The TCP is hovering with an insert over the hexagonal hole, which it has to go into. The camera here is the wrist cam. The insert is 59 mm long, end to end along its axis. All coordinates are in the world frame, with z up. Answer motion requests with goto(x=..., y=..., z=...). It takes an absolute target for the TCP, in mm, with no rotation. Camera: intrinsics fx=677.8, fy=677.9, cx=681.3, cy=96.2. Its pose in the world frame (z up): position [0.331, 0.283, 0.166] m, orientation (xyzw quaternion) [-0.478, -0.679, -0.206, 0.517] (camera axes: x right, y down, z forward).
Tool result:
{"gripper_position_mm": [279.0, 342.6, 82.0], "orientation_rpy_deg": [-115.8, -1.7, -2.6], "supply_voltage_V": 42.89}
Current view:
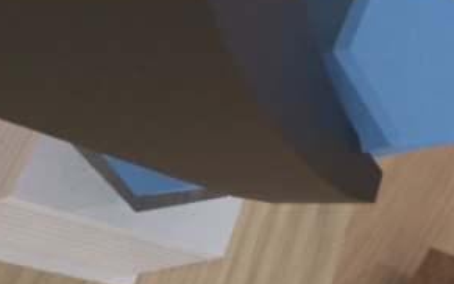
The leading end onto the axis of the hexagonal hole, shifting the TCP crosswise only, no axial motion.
goto(x=279.0, y=344.5, z=82.0)
